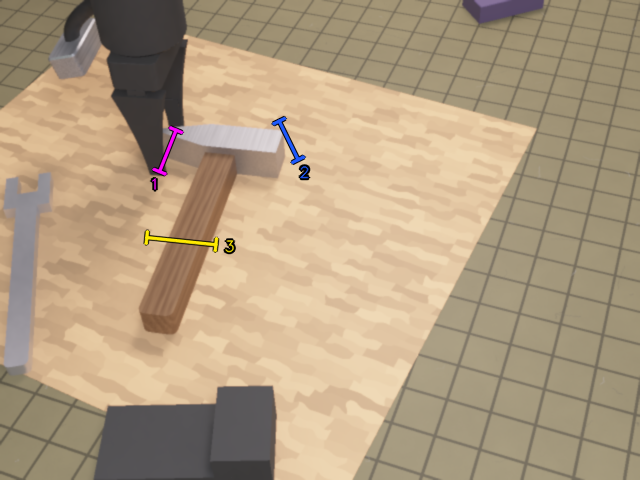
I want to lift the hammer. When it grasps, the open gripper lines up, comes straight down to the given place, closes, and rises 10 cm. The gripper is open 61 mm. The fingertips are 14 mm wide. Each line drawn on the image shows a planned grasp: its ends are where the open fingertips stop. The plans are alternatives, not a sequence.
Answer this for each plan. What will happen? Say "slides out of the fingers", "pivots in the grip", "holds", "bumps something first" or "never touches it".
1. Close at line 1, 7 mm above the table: pivots in the grip
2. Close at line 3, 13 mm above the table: pivots in the grip
